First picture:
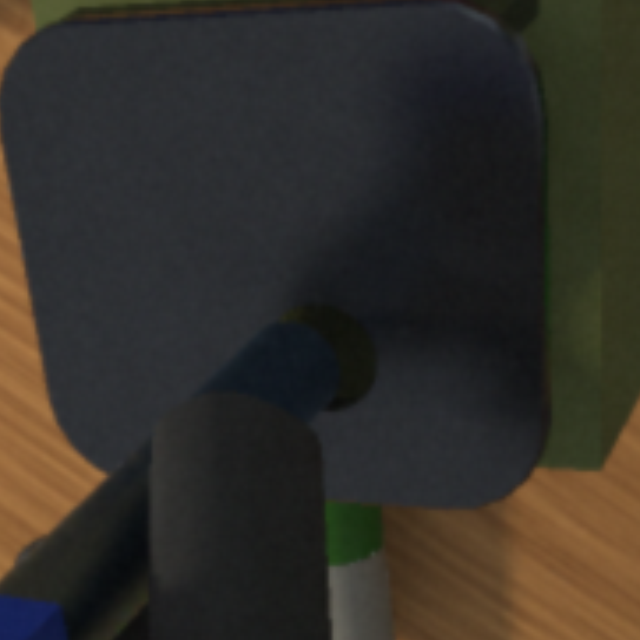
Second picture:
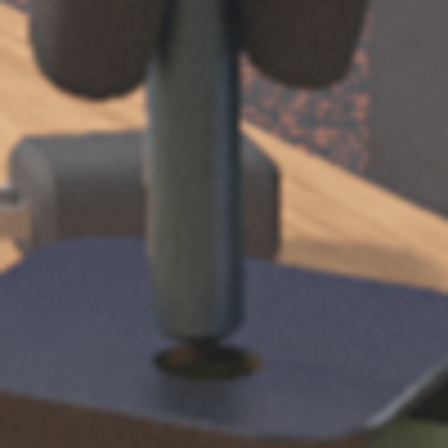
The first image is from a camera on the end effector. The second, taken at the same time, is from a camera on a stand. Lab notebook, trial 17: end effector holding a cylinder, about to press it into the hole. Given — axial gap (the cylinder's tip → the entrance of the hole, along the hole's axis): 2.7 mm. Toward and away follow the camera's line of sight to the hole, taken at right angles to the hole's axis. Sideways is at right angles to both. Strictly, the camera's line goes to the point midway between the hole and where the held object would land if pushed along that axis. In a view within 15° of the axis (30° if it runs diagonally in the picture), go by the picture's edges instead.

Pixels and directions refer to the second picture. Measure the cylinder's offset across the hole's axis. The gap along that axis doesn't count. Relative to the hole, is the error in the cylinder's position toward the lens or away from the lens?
Away from the lens

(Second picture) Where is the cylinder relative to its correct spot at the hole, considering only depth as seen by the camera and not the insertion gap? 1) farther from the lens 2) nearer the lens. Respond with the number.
1

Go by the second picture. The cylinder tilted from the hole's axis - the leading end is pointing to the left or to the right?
Right

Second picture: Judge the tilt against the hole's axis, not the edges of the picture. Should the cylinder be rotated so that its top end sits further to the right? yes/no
yes

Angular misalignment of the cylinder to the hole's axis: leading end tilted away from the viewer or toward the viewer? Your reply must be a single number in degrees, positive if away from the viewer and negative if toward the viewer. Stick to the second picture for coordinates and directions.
-1

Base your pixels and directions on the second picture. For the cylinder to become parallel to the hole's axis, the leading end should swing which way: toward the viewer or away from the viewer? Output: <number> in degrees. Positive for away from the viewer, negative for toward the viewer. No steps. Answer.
1
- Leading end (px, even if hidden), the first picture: (297, 363)
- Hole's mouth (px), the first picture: (321, 358)
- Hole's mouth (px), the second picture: (207, 361)
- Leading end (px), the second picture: (198, 331)
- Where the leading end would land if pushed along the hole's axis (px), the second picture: (198, 357)
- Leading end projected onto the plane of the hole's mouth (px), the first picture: (307, 351)

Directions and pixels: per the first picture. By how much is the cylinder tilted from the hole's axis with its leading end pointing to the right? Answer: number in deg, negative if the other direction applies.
2

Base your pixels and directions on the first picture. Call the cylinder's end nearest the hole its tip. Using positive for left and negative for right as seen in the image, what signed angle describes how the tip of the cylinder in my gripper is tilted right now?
-2°
